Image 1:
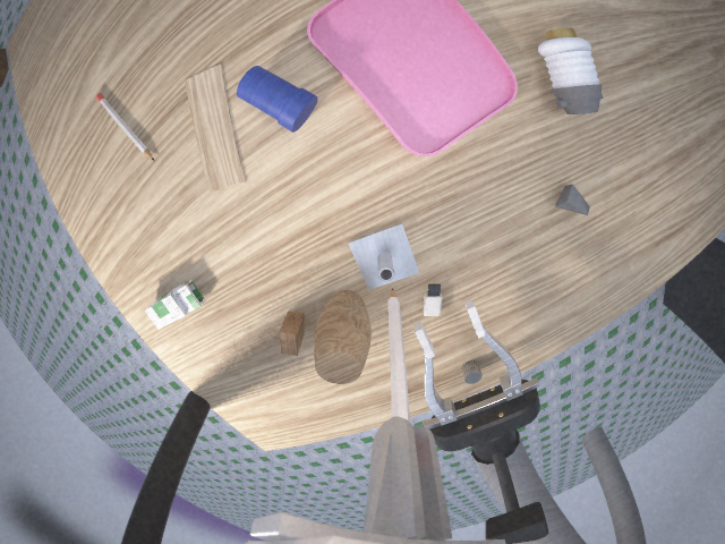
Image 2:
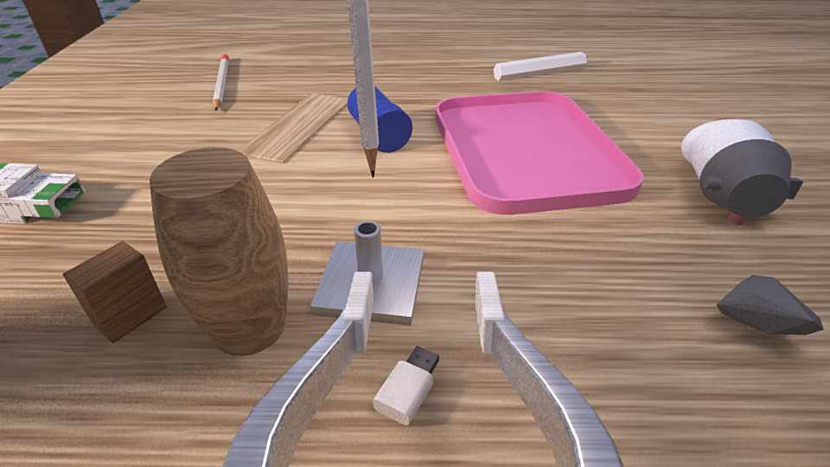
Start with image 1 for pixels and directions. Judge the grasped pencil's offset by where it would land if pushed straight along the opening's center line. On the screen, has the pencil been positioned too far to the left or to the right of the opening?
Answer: It has been positioned too far to the right.
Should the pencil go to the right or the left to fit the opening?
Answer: It should go to the left.
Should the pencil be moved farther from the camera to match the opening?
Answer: Yes
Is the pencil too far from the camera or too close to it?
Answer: Too close to the camera, by 3.1 mm.
